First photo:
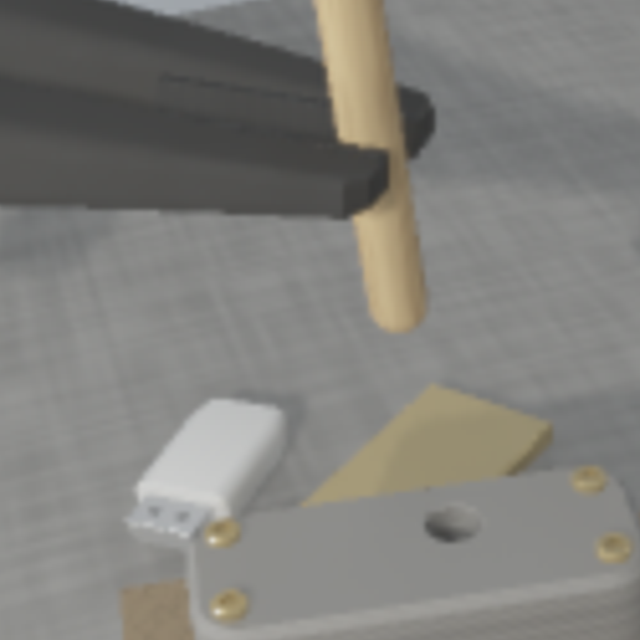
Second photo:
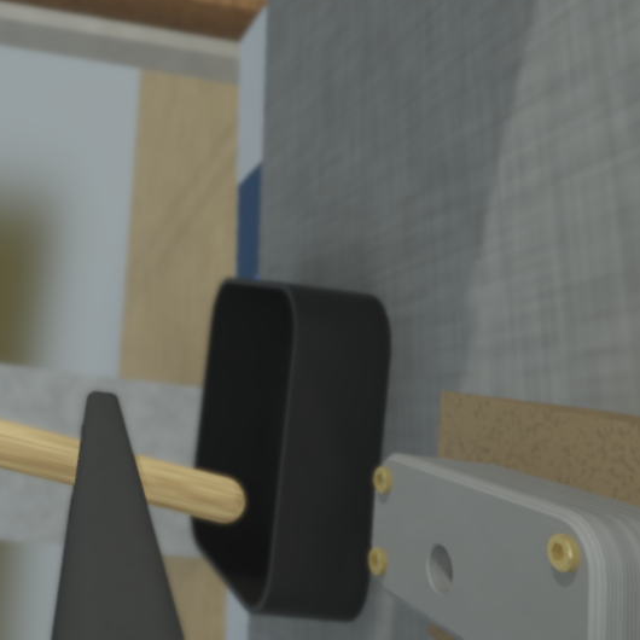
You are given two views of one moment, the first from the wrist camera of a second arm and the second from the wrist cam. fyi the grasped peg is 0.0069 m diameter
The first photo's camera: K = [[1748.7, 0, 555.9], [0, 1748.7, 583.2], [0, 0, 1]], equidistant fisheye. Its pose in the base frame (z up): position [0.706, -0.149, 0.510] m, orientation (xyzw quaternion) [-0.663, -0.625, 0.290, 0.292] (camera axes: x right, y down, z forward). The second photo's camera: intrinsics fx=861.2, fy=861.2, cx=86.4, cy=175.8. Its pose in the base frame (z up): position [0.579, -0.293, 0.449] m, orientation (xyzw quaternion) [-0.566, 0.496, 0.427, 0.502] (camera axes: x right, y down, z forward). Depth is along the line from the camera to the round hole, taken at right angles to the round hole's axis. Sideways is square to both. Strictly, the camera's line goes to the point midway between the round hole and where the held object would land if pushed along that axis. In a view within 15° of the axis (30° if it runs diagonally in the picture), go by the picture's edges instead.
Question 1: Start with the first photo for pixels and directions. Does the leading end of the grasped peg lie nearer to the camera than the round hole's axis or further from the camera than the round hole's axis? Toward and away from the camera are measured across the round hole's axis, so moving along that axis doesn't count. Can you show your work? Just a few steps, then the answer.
The first photo: leading end at (402, 325), round hole at (452, 522)
The second photo: leading end at (242, 504), round hole at (439, 569)
Let g be the gap along the axis, d the offset away from the first photo's camera, and s the offset to the right in the first photo
s ≈ -4.4 mm
In the first photo it looks 23.6 mm out along the axis: 0.77 g + 0.63 d + 0.01 s = 23.6
In the second photo it looks -6.8 mm across the axis (down is positive): 0.95 d - 0.32 s = -6.8
Solving: g = 37.8 mm, d = -8.6 mm
So: Nearer
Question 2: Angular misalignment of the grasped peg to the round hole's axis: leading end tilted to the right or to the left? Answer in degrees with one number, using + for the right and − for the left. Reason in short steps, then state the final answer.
Leading end at (402, 325)
30 mm back along its center line: (368, 117)
If it were straight, that would be at (384, 94)
The difference has a component of 17.0 px to the left
At about 9.33 px/mm, that's 17.0 / 9.33 = 1.8 mm
Its back end leans asin(1.8 / 30) = 3° that way, so its leading end points to the right
So: +3
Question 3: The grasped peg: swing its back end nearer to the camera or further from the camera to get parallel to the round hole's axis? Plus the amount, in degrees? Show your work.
If it were straight, the grasped peg would be seen about 57° from end-on
It's seen about 49° from end-on
Its back end leans 57 - 49 = 8° nearer to the camera, so its leading end points further from the camera
So: Further, 8 deg
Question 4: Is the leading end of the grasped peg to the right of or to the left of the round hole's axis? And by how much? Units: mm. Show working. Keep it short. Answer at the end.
Leading end at (402, 325), round hole at (452, 522)
Gap along the axis ≈ 37.7 mm
Pushed straight in, it lands at (423, 567)
Its miss has a component of 32.8 px to the left
Scale that way ≈ 7.53 px/mm
Offset = 32.8 / 7.53 = 4.4 mm
So: Left, 4.4 mm
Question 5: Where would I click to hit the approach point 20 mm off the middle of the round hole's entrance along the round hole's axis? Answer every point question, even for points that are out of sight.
(444, 401)
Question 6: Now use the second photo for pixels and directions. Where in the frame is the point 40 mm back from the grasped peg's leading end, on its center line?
(4, 444)
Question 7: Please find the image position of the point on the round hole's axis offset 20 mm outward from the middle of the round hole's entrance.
(328, 558)
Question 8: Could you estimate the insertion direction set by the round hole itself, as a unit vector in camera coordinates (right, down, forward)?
[0.98, 0.15, 0.13]
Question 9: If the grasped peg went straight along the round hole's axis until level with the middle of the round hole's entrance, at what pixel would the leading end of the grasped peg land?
(459, 526)
